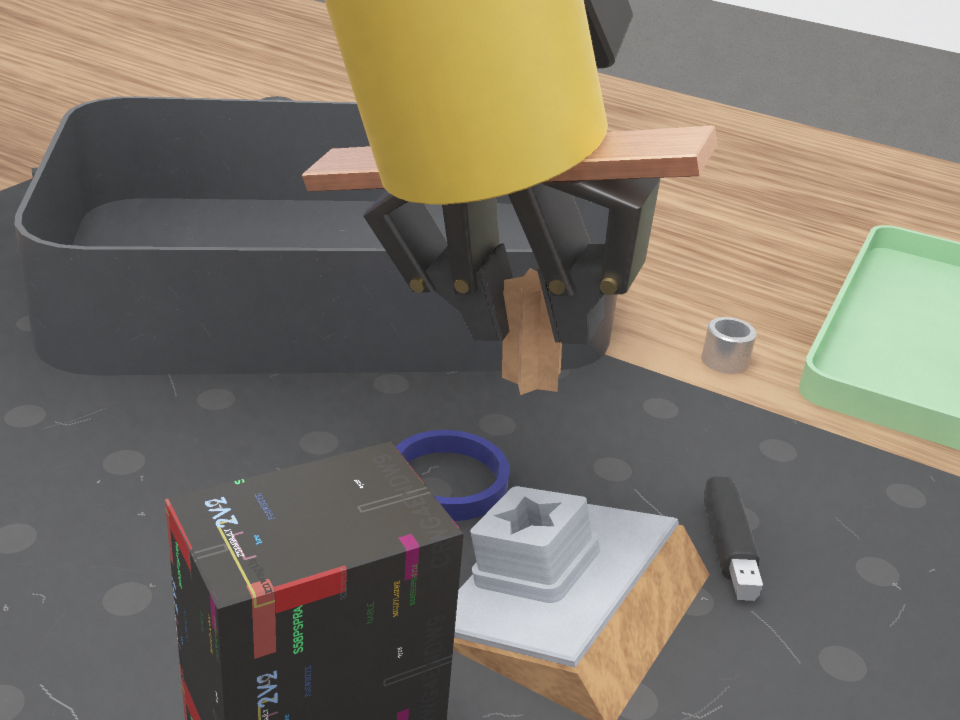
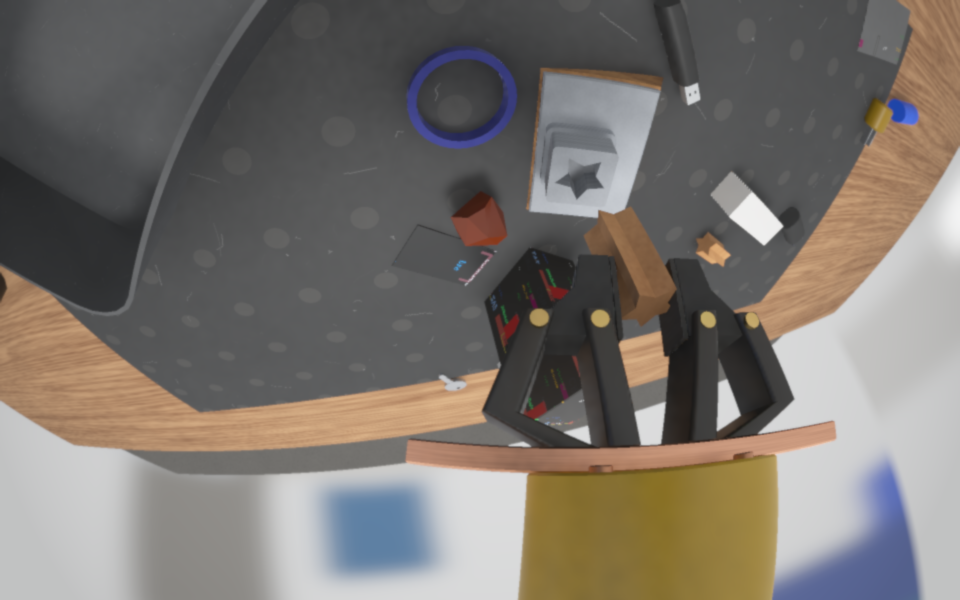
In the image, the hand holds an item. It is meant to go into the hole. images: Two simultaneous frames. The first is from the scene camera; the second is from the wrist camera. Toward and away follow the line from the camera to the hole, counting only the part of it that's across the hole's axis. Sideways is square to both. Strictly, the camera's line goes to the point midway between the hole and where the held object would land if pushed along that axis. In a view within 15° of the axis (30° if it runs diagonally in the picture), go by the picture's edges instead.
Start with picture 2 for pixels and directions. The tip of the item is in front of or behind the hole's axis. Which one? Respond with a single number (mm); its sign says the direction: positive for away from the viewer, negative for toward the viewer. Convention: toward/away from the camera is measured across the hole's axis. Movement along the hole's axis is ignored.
-8.7

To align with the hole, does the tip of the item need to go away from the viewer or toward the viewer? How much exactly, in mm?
away, 8.7 mm

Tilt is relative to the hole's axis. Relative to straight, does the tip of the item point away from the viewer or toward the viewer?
toward

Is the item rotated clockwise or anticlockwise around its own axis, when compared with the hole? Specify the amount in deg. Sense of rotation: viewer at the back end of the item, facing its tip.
anticlockwise, 5°
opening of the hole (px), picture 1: (528, 514)
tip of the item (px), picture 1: (533, 380)
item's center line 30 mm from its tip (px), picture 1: (536, 292)
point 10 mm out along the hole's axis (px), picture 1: (524, 487)
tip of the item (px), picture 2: (610, 226)
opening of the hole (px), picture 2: (581, 178)
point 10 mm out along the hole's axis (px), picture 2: (584, 192)
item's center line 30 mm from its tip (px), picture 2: (646, 299)
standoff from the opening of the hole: 42.5 mm
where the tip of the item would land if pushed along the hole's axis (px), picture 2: (592, 158)
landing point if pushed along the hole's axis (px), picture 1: (553, 498)

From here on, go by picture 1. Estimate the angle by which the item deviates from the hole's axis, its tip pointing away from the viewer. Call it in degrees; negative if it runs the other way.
7

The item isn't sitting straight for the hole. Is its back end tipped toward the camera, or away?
Toward

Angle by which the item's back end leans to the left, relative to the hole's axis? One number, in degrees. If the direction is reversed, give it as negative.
-10

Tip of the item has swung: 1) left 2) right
1
